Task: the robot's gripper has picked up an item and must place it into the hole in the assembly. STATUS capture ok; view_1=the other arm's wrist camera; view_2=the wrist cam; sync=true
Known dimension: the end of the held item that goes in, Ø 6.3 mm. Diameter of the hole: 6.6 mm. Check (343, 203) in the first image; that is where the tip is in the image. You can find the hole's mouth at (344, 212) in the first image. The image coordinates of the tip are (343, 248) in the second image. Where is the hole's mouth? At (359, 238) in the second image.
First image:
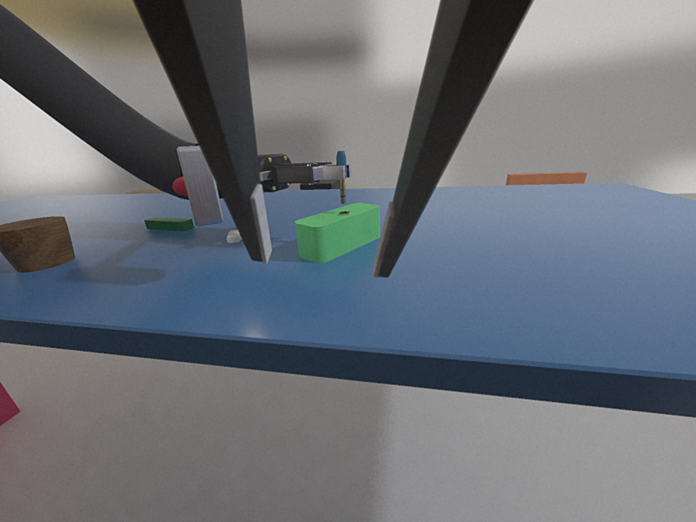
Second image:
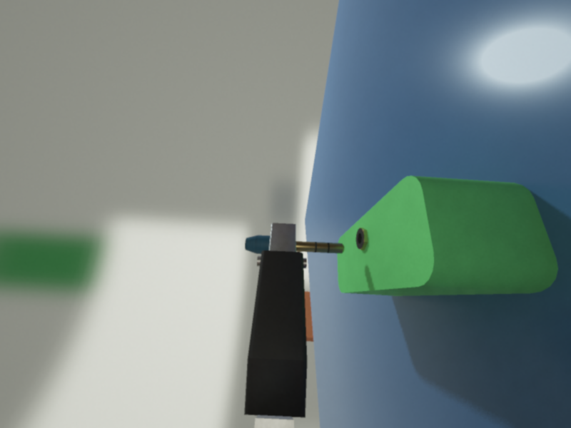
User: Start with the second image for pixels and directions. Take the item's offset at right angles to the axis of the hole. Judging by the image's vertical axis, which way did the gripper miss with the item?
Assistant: Down
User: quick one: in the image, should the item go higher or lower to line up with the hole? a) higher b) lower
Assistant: a
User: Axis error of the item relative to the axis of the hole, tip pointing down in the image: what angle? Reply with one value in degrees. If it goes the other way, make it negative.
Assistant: -1
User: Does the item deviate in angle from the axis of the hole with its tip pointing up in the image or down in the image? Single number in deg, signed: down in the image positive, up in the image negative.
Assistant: -1
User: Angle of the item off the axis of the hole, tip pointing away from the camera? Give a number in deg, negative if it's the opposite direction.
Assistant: -1
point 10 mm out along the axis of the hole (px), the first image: (344, 204)
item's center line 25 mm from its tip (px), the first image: (342, 182)
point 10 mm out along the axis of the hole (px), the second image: (342, 237)
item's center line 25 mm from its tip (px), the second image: (302, 246)
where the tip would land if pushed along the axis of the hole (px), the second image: (357, 249)
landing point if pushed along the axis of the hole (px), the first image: (343, 211)
